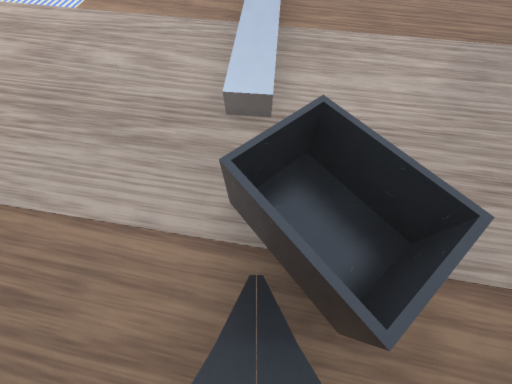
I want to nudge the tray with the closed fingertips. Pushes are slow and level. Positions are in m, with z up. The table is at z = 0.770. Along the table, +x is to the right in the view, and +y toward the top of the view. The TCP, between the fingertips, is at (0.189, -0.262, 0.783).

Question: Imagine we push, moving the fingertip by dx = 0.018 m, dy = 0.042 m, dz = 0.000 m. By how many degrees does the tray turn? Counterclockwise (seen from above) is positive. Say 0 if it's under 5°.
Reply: -15

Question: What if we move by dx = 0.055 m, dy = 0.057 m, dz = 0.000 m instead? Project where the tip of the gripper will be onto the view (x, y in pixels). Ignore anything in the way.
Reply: (343, 181)

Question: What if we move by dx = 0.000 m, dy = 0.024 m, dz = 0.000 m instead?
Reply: (256, 232)

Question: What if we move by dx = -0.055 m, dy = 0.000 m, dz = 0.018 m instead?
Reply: (130, 273)

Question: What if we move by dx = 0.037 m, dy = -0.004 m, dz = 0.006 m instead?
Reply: (334, 284)
